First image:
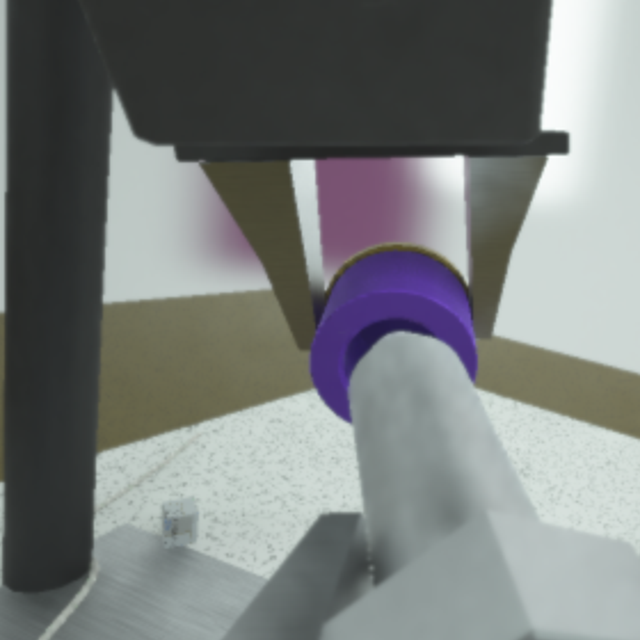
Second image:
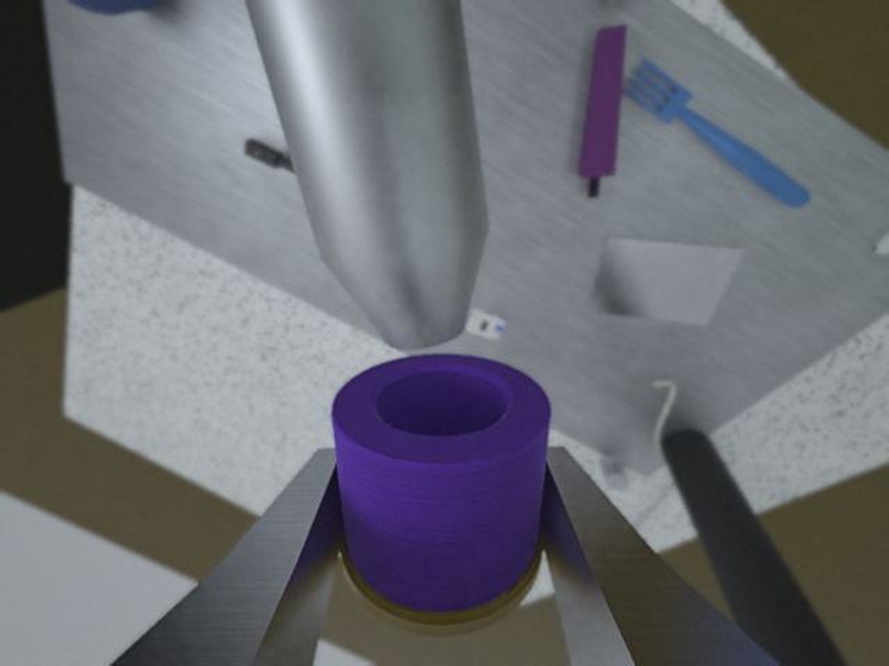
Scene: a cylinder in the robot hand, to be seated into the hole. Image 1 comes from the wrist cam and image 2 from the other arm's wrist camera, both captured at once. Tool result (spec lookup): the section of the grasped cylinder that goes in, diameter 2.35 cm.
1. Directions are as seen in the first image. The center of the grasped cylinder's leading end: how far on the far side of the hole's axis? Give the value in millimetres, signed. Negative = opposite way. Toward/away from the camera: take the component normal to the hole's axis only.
-12.2

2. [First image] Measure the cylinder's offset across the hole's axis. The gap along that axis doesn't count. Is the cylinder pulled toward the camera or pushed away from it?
pulled

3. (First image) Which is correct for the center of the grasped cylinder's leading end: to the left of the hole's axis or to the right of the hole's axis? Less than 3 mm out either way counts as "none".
none

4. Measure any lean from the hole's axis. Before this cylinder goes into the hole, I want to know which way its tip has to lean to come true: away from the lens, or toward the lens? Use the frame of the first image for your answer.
Toward the lens

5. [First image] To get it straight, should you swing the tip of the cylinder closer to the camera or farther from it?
closer

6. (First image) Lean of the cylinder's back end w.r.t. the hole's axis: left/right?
Right
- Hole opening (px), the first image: (395, 366)
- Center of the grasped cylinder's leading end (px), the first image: (398, 356)
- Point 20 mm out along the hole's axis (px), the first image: (391, 410)
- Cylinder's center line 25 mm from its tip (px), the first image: (417, 416)
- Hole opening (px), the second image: (441, 393)
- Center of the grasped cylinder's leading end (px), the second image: (425, 334)
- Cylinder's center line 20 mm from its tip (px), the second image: (396, 195)
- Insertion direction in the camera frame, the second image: [0.00, 0.94, 0.33]
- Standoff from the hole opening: 16.8 mm
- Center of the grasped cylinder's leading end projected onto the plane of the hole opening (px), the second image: (427, 428)
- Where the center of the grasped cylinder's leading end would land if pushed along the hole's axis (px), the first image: (401, 324)

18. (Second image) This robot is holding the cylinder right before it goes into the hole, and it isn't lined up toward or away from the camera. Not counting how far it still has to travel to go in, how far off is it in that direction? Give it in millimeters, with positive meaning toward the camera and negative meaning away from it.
+12.0 mm
